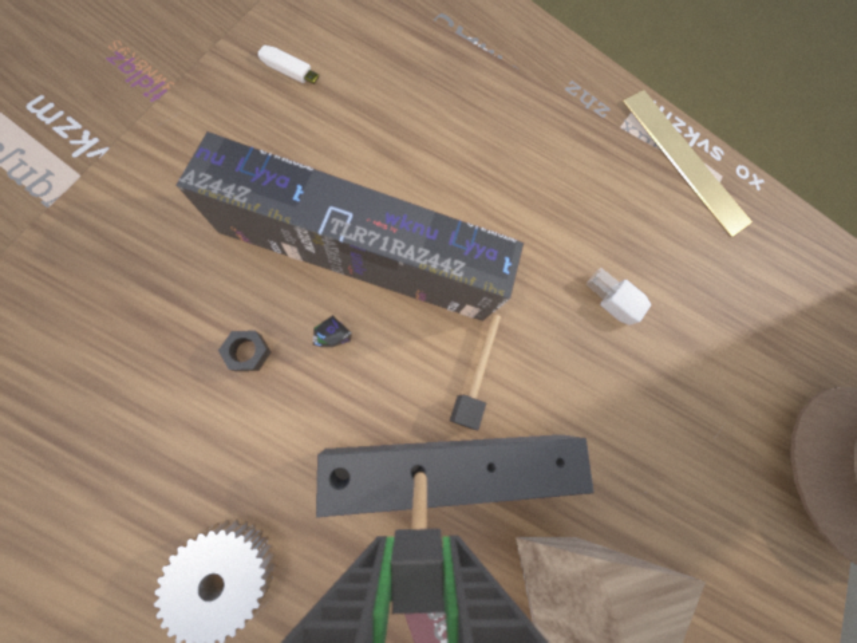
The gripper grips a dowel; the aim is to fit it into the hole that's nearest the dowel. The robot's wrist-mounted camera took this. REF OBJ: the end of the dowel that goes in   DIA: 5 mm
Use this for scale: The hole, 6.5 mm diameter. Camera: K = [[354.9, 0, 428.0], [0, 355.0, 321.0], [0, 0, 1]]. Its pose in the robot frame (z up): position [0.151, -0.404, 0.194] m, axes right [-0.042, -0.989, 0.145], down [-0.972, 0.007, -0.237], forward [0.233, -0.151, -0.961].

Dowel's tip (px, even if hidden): (420, 478)
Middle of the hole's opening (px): (417, 472)
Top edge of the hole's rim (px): (417, 465)
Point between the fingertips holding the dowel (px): (418, 556)
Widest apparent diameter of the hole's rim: 16 px
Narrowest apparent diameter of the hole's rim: 14 px
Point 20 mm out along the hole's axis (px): (423, 481)
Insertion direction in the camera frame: [-0.15, 0.24, 0.96]
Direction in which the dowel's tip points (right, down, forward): [-0.01, 0.01, 1.00]

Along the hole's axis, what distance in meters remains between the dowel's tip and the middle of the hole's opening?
Can't tell exactly when looking along the axis: probably 0.000 to 0.012 m. A look from the side would help.
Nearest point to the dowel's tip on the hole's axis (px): (419, 475)
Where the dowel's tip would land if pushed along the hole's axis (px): (418, 475)

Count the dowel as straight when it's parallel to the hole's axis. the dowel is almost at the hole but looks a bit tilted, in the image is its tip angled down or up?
its tip is angled up.

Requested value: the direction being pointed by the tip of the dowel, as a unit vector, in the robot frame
[0.23, -0.14, -0.96]

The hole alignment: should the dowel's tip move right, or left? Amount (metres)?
0.000 m

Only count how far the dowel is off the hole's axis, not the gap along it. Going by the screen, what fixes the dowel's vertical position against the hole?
Bring it higher

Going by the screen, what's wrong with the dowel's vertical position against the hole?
It's low

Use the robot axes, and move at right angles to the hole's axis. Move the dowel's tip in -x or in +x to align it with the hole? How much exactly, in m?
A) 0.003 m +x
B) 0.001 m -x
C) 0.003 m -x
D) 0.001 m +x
D

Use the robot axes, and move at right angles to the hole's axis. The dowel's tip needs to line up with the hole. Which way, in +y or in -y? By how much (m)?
0.000 m
